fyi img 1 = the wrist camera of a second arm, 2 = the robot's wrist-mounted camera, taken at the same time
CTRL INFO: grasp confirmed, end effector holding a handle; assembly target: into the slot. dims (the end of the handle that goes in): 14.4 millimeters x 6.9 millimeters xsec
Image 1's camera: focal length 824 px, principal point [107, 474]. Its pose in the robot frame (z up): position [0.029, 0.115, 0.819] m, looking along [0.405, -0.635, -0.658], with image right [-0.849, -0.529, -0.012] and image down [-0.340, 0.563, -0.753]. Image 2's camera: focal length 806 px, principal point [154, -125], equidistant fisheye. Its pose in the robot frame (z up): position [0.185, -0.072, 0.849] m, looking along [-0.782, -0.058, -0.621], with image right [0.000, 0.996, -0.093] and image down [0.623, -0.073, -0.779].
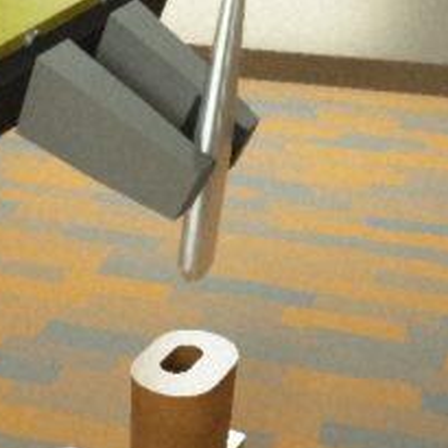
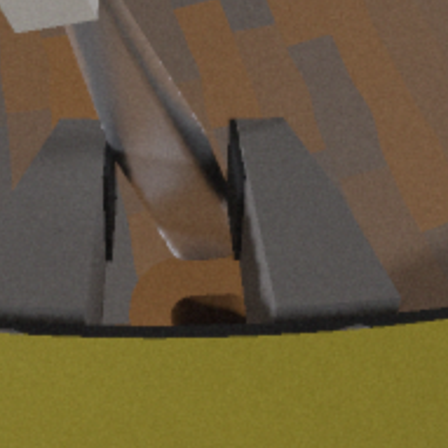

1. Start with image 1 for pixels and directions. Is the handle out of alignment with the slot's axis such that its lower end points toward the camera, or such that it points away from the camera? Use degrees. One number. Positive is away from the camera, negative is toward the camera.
-9
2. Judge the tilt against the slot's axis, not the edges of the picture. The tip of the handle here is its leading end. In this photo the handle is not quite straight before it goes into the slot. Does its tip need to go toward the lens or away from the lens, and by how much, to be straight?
Away from the lens, 9°
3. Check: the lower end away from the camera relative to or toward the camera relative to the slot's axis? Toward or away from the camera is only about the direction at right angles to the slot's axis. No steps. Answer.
toward
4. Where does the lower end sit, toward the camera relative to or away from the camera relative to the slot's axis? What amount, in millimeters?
toward, 3 mm
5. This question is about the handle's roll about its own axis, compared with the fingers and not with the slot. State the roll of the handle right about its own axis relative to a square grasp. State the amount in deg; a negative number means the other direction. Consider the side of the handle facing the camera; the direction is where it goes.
0
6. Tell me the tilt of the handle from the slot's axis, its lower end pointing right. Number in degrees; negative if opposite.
-5
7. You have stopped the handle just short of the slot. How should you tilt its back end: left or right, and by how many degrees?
Left, 5°
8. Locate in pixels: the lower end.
[193, 277]
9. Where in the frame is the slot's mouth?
[181, 358]
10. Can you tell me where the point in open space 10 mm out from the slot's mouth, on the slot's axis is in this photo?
[183, 330]
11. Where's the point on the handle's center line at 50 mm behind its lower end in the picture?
[221, 81]
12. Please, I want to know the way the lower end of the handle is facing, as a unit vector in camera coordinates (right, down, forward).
[-0.08, 0.84, 0.54]
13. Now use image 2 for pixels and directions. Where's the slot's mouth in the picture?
[211, 315]
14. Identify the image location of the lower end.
[213, 249]
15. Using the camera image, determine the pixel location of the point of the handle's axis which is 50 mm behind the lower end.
[137, 101]
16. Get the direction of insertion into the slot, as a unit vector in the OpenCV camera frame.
[0.09, 0.78, 0.62]
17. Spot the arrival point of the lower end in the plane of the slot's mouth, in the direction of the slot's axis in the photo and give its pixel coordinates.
[218, 302]
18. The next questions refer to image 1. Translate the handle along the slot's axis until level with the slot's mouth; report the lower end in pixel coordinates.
[187, 363]
